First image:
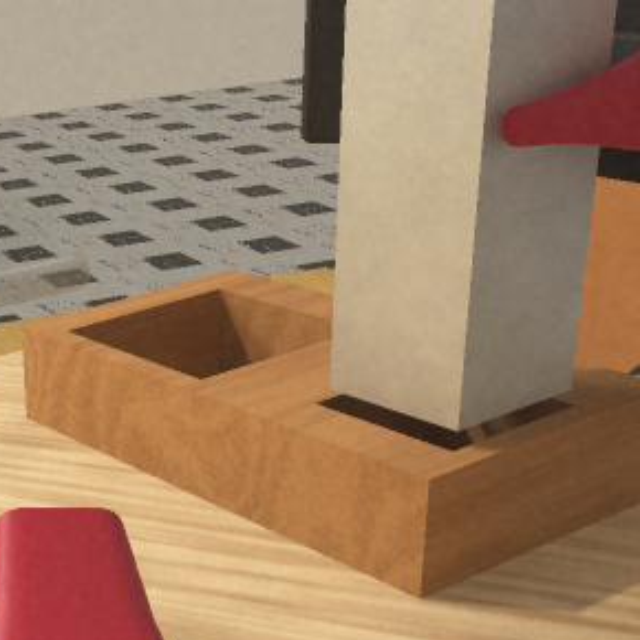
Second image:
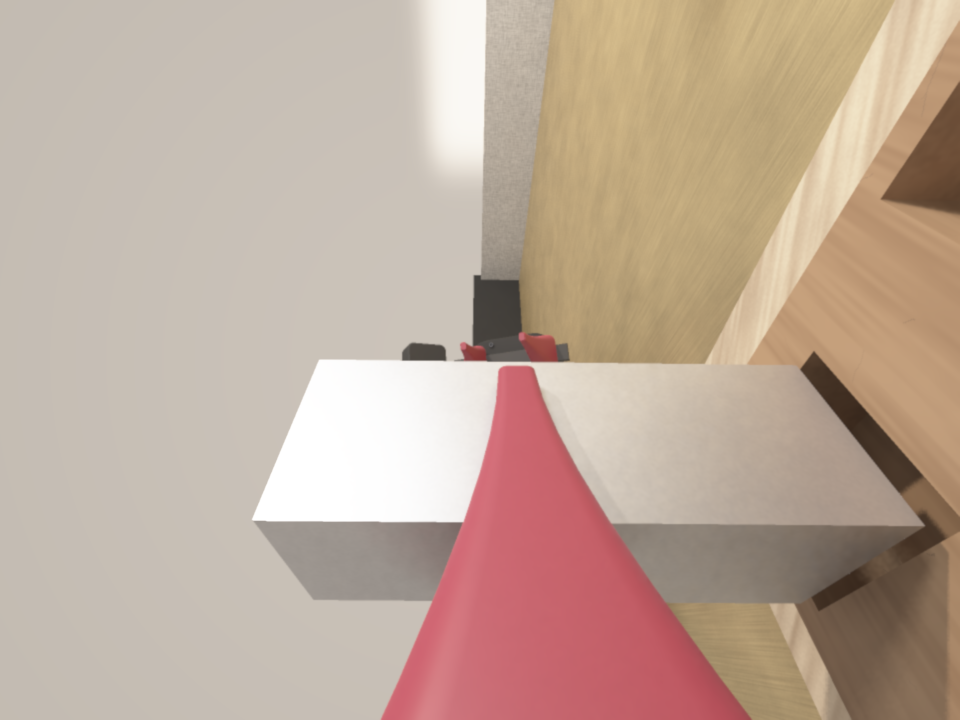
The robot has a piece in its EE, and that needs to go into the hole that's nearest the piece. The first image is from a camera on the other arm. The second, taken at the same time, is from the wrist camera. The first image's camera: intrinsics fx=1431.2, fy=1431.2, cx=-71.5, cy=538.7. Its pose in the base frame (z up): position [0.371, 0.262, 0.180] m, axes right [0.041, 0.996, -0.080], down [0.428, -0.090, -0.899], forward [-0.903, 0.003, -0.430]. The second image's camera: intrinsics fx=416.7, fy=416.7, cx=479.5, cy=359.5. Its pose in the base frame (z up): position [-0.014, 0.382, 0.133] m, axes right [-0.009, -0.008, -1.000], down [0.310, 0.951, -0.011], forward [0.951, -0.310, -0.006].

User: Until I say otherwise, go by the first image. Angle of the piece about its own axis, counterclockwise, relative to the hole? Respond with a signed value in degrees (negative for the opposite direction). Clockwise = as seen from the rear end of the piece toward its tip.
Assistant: 0
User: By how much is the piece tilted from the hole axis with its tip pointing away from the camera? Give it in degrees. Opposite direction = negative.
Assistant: 0
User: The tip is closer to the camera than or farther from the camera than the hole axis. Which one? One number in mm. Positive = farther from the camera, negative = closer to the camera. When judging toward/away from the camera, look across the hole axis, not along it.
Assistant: -0.2
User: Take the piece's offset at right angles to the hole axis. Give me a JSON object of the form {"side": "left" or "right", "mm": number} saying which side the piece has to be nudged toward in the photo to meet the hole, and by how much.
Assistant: {"side": "left", "mm": 0.9}
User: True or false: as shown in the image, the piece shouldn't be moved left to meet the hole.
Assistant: False
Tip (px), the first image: (448, 389)
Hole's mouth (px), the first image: (442, 404)
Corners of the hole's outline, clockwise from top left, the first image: (314, 403), (433, 363), (576, 405), (452, 451)
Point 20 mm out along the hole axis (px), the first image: (449, 317)
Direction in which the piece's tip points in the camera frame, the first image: [0.08, 0.90, 0.43]
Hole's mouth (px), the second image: (816, 479)
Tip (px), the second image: (798, 483)
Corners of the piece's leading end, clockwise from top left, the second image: (796, 365), (925, 526), (800, 603), (727, 459)
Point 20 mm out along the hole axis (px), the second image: (722, 478)
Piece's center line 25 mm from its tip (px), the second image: (680, 482)
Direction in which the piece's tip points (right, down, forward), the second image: [1.00, 0.01, 0.01]
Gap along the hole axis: 3.6 mm
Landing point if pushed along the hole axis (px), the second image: (815, 483)
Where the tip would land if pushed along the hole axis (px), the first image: (446, 404)
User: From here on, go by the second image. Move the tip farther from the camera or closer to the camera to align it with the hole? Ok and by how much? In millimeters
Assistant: 0.5 mm closer
